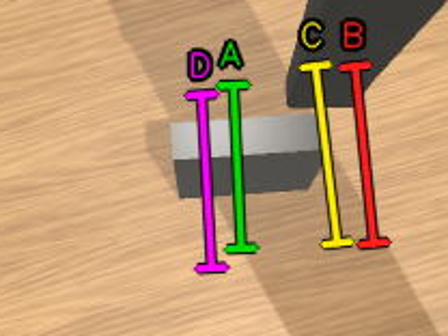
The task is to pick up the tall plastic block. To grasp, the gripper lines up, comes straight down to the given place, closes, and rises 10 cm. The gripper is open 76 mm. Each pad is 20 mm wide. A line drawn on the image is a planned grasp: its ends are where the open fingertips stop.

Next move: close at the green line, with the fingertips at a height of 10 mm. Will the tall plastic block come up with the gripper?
Yes
